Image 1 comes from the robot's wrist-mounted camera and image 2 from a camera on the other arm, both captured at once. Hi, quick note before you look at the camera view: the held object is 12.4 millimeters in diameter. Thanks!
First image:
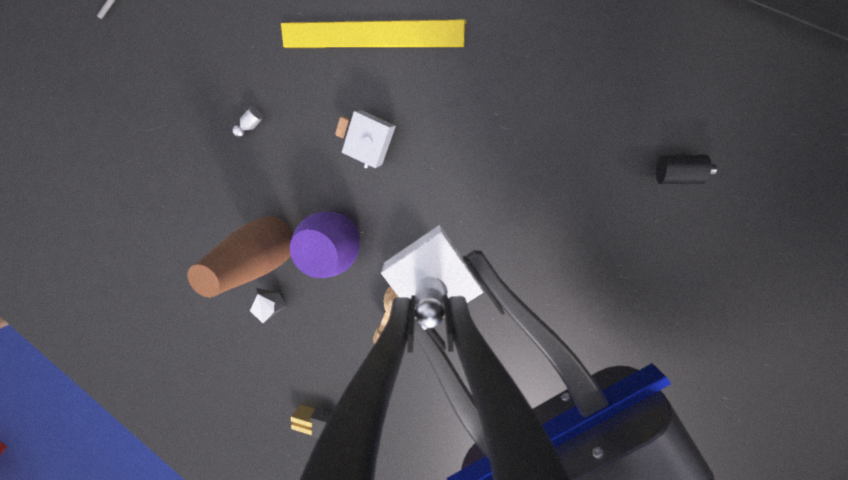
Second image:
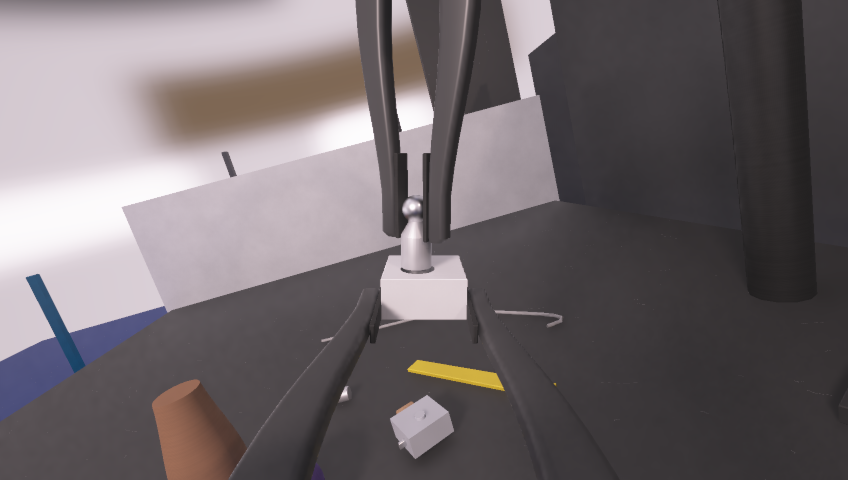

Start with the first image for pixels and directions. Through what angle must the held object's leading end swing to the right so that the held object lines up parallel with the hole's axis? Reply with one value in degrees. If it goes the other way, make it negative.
0

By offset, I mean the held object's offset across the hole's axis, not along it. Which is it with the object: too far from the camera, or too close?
Too close to the camera, 1 mm.

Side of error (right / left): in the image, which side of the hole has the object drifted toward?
Left

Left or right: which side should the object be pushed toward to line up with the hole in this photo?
right
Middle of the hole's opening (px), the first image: (432, 292)
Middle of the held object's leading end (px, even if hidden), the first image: (429, 289)
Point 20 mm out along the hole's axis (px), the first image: (433, 311)
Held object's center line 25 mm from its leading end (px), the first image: (429, 314)
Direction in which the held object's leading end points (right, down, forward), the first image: [0.01, -0.24, 0.97]
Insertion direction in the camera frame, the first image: [0.01, -0.24, 0.97]
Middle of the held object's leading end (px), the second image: (416, 267)
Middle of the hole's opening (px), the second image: (417, 268)
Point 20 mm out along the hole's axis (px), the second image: (417, 219)
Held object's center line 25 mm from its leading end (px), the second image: (416, 205)
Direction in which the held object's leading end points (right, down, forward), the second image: [0.00, 0.97, 0.22]
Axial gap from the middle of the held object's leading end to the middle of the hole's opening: 0 mm
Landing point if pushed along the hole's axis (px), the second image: (416, 267)
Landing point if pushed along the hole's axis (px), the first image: (429, 289)

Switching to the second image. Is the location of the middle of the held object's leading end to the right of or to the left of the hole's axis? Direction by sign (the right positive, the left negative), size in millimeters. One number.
0
